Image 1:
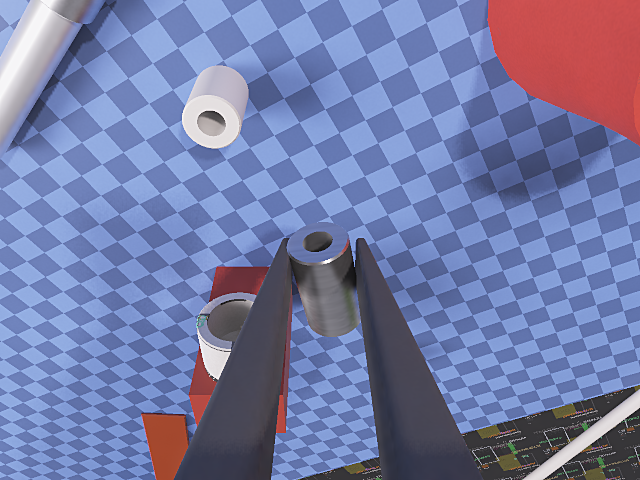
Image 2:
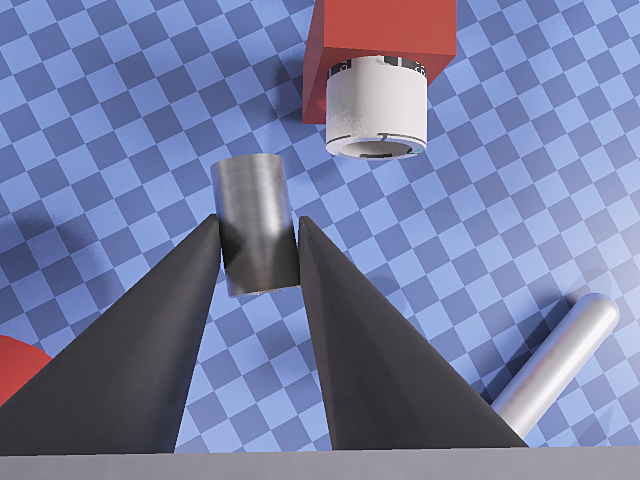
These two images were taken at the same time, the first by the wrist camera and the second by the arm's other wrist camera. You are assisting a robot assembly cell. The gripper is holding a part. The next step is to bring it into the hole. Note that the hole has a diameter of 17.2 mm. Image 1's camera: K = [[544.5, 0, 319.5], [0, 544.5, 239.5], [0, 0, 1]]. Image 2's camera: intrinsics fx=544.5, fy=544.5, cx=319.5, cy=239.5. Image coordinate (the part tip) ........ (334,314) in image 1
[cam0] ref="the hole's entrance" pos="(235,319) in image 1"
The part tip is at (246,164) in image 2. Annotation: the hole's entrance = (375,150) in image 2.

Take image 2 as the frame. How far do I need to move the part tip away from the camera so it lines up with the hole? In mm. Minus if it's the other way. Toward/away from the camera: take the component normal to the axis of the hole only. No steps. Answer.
5.6
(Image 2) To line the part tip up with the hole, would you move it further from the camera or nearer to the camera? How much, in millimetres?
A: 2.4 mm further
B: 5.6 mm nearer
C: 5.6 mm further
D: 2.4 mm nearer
C
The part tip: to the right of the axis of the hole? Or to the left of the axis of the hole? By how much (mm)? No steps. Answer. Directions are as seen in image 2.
Left, 29.5 mm
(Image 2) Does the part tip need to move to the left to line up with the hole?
No
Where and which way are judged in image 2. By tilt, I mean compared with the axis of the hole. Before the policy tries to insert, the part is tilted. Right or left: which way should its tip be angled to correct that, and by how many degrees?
Right, 10 degrees
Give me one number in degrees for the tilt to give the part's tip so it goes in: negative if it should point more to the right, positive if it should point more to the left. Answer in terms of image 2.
-10°
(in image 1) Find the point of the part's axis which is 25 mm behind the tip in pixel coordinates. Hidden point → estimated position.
(320,252)
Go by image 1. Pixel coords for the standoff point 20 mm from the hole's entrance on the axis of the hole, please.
(228,270)
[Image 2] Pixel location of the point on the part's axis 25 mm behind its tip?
(263,274)
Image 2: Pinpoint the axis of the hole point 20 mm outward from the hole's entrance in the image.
(374,234)
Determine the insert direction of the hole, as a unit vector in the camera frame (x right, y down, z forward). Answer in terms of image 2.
[0.02, -1.00, 0.07]
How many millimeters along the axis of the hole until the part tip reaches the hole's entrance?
5.2 mm
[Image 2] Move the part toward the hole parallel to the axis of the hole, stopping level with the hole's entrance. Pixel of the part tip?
(247,141)
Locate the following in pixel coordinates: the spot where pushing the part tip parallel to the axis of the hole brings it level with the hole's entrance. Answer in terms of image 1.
(334,326)
